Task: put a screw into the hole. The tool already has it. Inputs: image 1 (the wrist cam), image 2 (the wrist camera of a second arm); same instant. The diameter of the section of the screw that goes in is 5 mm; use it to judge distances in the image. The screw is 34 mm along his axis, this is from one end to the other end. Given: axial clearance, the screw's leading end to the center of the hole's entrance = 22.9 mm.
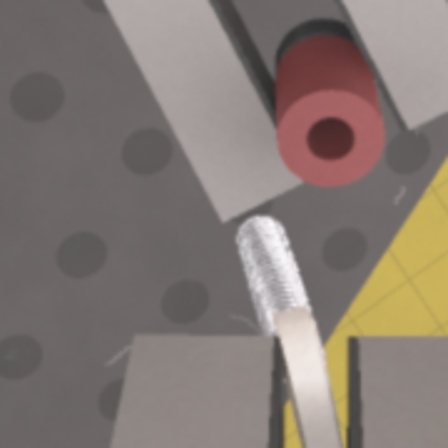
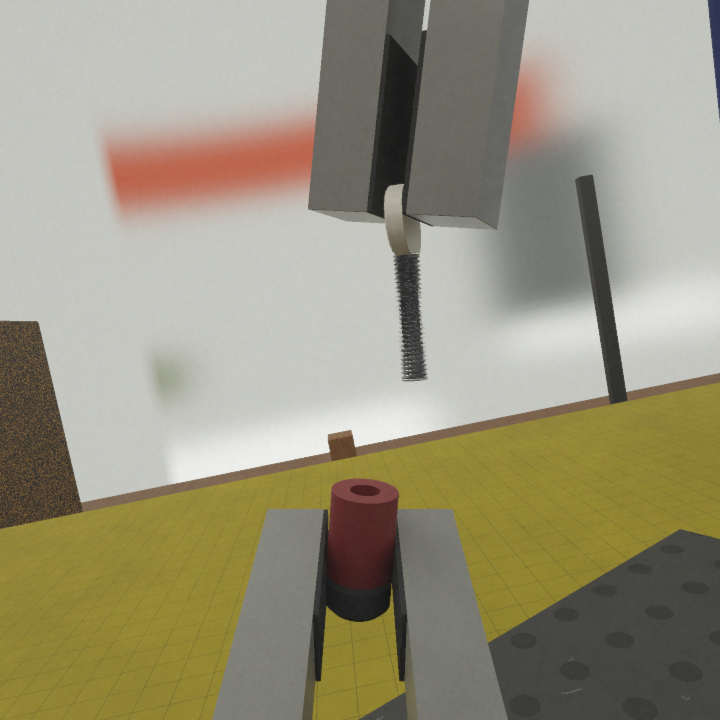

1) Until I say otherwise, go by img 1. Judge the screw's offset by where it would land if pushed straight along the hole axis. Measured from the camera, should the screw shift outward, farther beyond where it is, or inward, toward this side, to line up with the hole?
Outward

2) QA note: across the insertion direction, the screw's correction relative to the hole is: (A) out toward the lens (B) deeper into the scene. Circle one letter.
B

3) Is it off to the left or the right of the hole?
left

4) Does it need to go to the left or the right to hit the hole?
right

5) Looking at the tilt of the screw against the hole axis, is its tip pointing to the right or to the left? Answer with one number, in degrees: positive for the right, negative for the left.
-9

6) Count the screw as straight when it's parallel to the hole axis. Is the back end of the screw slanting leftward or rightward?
It slants rightward.
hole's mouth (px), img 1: [330, 139]
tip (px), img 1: [260, 235]
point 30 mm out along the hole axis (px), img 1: [345, 277]
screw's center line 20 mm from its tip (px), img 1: [294, 347]
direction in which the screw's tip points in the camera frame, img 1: [-0.20, -0.34, 0.92]
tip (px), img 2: [414, 379]
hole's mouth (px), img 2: [365, 490]
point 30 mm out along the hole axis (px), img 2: [376, 335]
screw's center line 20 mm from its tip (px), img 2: [407, 268]
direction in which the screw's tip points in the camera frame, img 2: [0.08, 1.00, 0.06]
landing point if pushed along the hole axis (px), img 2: [404, 501]
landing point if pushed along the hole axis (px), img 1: [260, 134]

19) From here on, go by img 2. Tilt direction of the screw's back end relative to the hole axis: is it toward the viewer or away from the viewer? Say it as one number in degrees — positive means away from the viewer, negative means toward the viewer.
3

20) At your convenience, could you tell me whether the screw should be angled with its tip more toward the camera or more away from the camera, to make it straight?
Away

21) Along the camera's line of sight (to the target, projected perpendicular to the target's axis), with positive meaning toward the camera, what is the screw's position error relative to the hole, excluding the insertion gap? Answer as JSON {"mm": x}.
{"mm": 3.9}

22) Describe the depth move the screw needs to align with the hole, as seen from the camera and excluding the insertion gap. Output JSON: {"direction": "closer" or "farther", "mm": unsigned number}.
{"direction": "farther", "mm": 3.9}

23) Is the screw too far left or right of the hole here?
right

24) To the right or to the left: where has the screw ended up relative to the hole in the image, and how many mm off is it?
To the right, 7.6 mm
